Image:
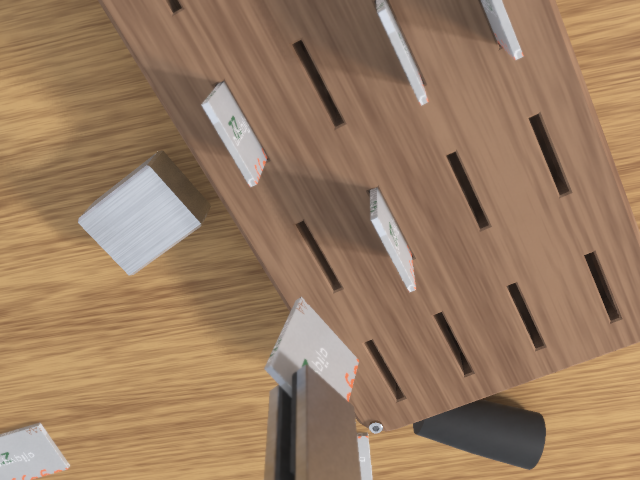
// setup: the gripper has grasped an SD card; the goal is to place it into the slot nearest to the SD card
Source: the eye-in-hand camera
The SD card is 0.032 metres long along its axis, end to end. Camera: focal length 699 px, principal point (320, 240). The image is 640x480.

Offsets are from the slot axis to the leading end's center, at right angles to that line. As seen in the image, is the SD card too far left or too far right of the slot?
Too far right
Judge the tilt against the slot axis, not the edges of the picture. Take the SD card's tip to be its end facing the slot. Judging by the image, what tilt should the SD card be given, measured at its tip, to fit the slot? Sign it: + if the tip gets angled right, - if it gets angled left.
-8°
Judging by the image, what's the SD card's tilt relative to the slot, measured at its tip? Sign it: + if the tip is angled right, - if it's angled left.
8°
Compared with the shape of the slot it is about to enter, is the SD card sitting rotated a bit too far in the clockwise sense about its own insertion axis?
No
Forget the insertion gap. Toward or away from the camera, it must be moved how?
Toward the camera
